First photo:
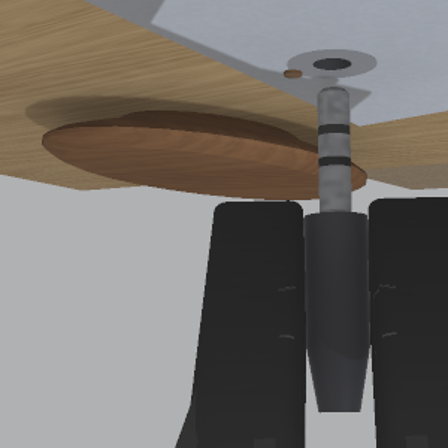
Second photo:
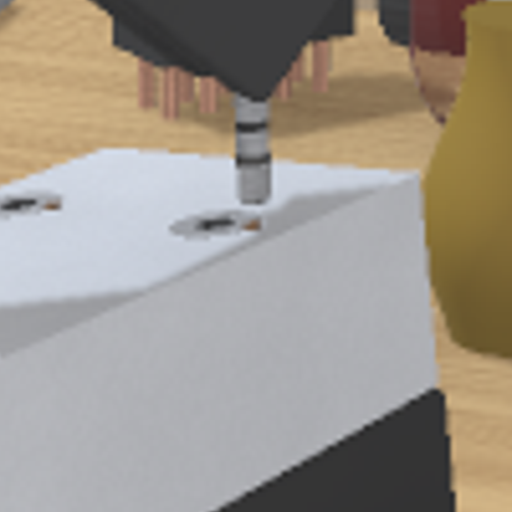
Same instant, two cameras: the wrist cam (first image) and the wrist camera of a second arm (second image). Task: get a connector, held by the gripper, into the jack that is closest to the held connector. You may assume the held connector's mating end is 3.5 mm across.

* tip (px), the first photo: (333,89)
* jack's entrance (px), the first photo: (332,63)
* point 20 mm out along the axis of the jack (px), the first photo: (336,250)
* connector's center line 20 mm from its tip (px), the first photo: (336,271)
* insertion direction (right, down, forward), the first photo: [-0.02, -0.99, 0.16]
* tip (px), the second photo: (255,202)
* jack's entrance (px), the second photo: (215,224)
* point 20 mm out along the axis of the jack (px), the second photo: (197,33)
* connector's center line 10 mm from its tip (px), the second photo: (251,106)
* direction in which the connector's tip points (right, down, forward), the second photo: [0.04, 1.00, 0.04]
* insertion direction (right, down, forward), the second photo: [0.09, 0.99, 0.06]
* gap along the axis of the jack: 1 mm
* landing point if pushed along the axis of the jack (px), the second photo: (256,215)
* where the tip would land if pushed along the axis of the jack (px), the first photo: (333,77)
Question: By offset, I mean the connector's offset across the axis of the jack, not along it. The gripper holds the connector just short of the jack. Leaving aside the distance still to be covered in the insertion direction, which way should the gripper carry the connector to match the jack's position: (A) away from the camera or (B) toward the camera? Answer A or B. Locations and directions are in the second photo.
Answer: B
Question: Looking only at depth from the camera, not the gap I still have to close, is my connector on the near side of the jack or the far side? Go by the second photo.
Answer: It's on the far side.
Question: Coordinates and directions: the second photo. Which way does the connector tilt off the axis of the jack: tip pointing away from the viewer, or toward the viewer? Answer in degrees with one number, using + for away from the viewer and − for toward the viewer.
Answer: -1
